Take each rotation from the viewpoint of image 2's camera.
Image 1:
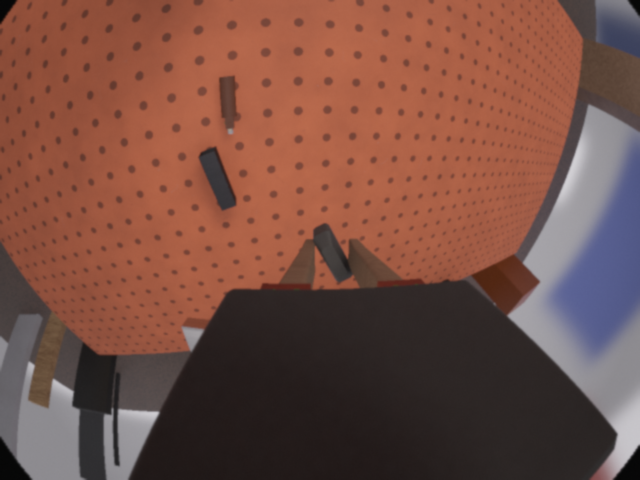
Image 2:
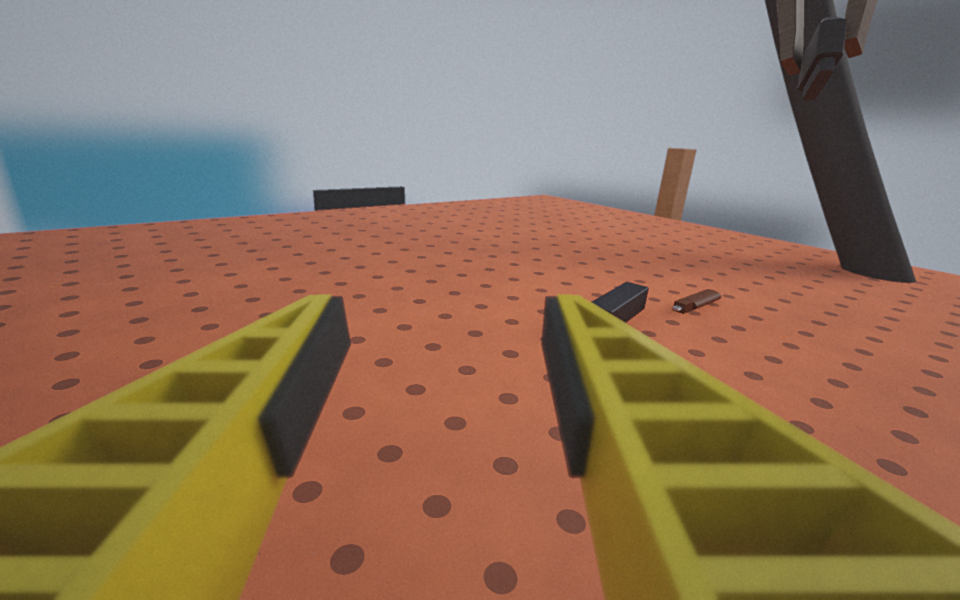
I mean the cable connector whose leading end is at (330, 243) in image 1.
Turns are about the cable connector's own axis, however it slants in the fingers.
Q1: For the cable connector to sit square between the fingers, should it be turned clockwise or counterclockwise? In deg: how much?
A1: counterclockwise, 28 degrees

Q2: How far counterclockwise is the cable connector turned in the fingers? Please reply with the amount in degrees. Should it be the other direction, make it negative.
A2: -28

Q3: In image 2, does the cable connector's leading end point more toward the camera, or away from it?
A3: toward
